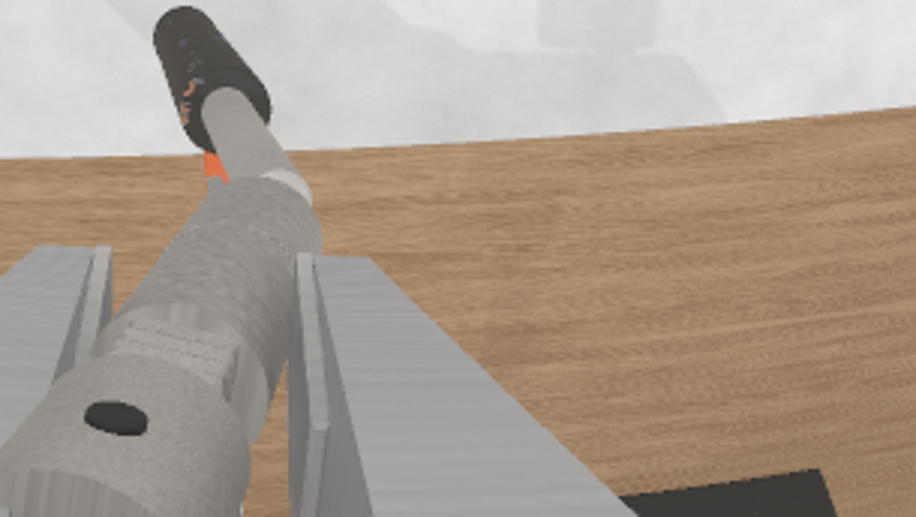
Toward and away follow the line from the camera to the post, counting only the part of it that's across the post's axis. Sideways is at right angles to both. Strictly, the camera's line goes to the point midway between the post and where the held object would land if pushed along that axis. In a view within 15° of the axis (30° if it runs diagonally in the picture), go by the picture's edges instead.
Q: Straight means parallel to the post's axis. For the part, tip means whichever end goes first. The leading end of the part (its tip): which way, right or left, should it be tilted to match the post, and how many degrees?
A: Left, 13.0°
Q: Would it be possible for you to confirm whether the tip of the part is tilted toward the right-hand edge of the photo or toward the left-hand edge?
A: It is tilted toward the right-hand edge.
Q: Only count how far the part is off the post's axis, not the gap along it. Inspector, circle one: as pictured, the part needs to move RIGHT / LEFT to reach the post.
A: Right
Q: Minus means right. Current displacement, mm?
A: 3.7 mm
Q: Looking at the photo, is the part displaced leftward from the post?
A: Yes
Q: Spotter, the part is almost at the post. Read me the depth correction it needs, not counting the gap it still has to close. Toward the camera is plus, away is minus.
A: -2.5 mm
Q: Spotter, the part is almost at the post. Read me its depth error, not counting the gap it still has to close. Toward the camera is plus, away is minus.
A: +2.5 mm
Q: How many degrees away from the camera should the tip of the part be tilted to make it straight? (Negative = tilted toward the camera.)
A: -8.2°
